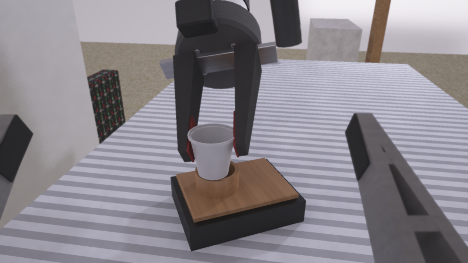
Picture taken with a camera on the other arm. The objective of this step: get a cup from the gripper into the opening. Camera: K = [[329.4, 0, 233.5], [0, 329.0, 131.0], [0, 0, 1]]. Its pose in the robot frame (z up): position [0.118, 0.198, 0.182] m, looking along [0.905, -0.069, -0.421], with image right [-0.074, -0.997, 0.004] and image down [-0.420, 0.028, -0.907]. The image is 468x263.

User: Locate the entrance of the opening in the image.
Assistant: (217, 169)
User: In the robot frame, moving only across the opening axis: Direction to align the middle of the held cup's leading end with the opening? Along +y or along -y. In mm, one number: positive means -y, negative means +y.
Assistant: +3.1
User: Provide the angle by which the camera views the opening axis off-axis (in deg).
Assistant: 59
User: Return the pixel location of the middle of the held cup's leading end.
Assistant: (213, 171)
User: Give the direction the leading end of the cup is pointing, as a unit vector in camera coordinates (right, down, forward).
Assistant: [0.00, 0.91, 0.42]
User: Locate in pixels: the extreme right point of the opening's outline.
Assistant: (235, 168)
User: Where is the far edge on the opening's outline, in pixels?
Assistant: (216, 160)
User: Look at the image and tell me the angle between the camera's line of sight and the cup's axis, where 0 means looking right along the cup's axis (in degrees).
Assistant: 58
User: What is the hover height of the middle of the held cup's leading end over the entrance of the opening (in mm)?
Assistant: 0.9
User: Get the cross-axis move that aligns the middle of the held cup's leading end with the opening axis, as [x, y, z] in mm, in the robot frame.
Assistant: [5.3, -3.1, 0.0]
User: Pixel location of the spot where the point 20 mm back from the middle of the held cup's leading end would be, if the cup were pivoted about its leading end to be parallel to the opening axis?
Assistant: (212, 149)
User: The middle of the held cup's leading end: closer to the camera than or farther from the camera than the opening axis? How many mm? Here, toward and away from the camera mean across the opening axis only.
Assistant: 5.4 mm closer
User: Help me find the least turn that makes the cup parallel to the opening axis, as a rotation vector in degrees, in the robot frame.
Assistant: [0, 0, 0]
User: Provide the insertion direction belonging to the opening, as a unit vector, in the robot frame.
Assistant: [0.00, 0.00, -1.00]
